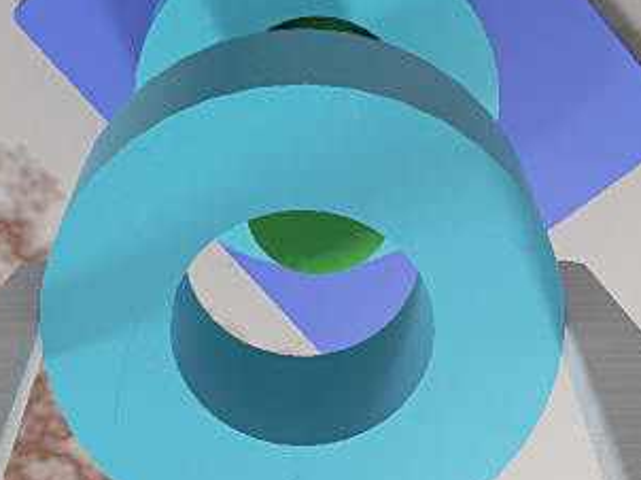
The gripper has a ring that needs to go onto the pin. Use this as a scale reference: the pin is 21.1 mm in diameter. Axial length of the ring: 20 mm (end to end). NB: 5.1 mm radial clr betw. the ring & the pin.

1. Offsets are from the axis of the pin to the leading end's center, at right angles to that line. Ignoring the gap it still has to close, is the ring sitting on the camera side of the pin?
Yes
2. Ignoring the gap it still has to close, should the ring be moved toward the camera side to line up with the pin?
No
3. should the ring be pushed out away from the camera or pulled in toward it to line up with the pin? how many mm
pushed out away from the camera, 0.6 mm
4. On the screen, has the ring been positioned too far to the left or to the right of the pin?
It has been positioned too far to the left.
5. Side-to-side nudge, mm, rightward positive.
2.4 mm
